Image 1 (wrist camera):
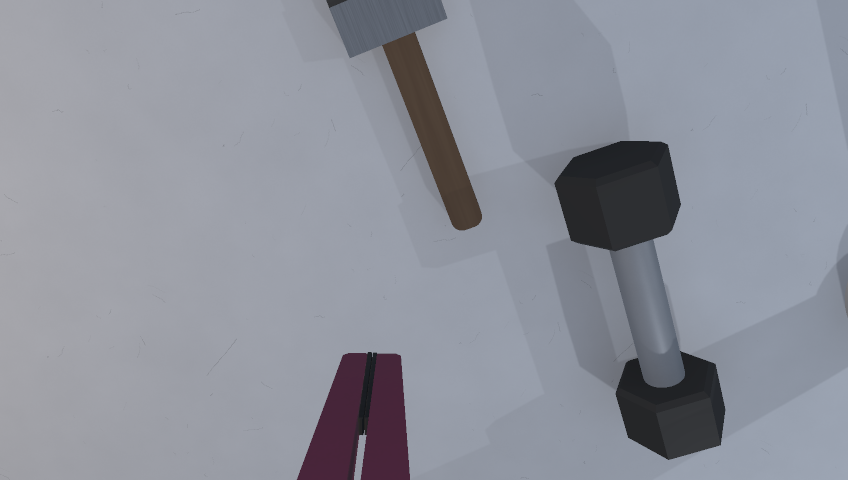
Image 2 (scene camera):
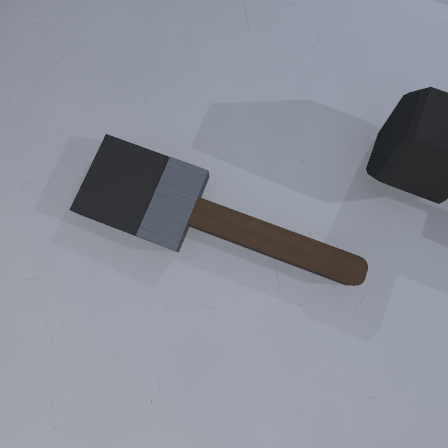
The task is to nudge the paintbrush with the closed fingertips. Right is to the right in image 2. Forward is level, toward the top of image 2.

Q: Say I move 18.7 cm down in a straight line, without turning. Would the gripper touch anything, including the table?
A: No
